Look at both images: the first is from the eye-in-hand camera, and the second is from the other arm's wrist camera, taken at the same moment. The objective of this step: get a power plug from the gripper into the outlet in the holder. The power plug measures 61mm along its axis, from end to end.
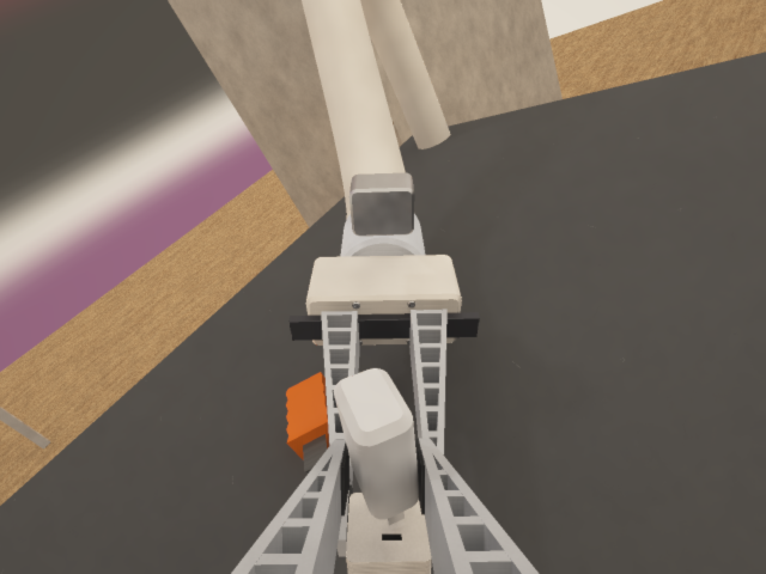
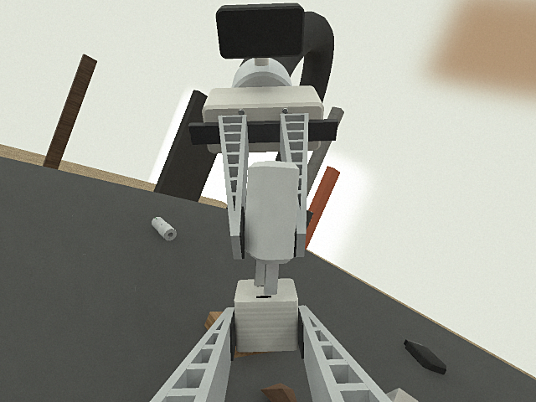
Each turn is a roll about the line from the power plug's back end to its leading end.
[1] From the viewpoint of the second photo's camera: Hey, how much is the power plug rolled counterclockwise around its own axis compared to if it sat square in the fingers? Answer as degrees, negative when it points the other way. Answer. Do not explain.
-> 22

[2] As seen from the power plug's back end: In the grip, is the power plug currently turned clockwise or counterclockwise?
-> Counterclockwise

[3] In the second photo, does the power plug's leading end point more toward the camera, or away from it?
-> Away

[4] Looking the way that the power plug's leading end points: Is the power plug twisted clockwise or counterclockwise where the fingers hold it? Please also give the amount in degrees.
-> 22° counterclockwise

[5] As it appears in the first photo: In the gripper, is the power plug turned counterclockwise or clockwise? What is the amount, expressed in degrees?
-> 22° counterclockwise
